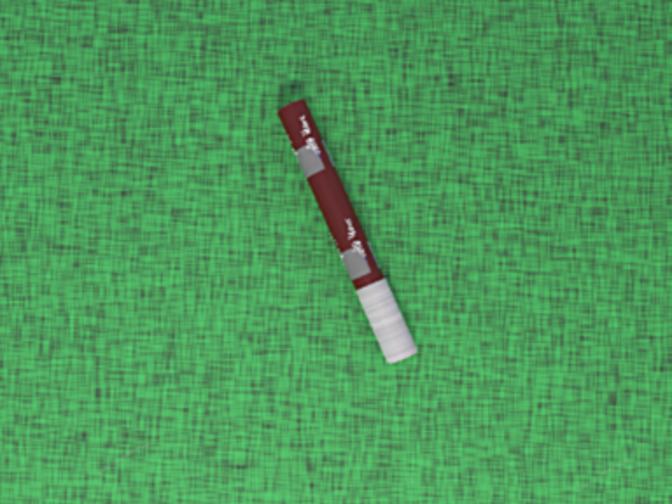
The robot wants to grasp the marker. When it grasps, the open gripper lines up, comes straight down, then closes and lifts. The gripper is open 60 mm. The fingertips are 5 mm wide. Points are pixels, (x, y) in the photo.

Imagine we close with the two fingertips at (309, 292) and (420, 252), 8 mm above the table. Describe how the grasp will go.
It's held firmly, and lifts cleanly.
